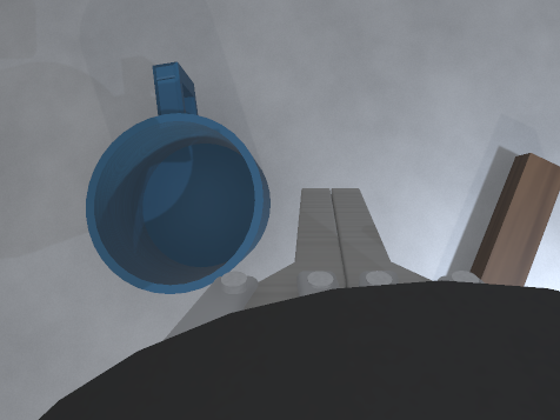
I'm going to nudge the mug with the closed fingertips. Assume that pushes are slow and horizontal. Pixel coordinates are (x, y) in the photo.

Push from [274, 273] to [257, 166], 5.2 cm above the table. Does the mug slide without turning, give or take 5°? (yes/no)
no
